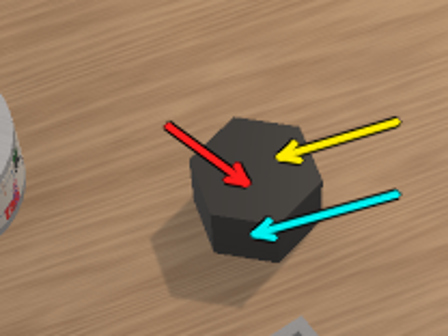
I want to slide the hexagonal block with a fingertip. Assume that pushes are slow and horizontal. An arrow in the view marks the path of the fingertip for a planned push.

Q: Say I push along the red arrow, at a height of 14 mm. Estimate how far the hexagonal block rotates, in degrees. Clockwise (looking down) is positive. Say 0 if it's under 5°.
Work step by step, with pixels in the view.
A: The push goes from (168, 126) to (245, 182).
In the view, it goes mostly right.
The center of mass is at (256, 190).
The push's line passes through the center of mass.
Pushing right, through the center of mass, slides it with almost no turn.
Answer: 0
